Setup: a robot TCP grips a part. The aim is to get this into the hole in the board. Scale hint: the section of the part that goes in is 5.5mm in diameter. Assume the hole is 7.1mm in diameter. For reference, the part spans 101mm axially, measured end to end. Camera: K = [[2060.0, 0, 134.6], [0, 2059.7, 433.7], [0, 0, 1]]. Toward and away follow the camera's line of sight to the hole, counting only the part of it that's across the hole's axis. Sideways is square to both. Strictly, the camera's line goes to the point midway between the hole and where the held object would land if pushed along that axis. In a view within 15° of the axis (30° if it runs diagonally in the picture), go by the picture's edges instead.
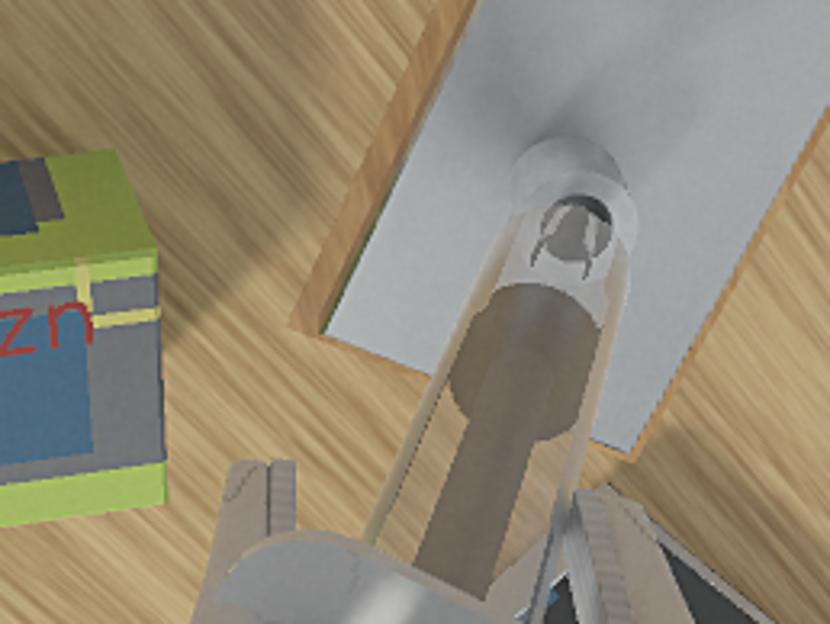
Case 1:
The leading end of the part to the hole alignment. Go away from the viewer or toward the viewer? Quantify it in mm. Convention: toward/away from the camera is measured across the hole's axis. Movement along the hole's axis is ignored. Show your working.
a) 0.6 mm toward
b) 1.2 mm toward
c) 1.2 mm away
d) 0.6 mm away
Tip at [573, 226], hole at [576, 228]
Gap along the axis ≈ 2.2 mm
Pushed straight in, it lands at [570, 218]
Its miss has a component of 11.7 px toward the viewer
Scale that way ≈ 9.52 px/mm
Offset = 11.7 / 9.52 = 1.2 mm
Answer: c

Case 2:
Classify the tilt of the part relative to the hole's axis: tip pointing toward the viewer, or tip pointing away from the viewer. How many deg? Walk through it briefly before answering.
Tip at [573, 226]
50 mm back along its center line: [497, 443]
If it were straight, that would be at [650, 460]
The difference has a component of 53.7 px toward the viewer
At about 11.81 px/mm, that's 53.7 / 11.81 = 4.5 mm
Its tail end leans asin(4.5 / 50) = 5° that way, so its tip points away from the viewer
Answer: Away, 5°

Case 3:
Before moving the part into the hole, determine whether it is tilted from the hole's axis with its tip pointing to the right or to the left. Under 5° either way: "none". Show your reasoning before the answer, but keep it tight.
Tip at [573, 226]
50 mm back along its center line: [497, 443]
If it were straight, that would be at [650, 460]
The difference has a component of 140.4 px to the left
At about 13.53 px/mm, that's 140.4 / 13.53 = 10.4 mm
Its tail end leans asin(10.4 / 50) = 12° that way, so its tip points to the right
Answer: Right

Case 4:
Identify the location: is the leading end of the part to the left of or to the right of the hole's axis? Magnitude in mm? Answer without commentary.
Left, 0.2 mm
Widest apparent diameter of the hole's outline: 74 px
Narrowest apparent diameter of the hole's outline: 67 px
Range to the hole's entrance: 20.7 cm
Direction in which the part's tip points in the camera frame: [0.30, -0.42, 0.86]
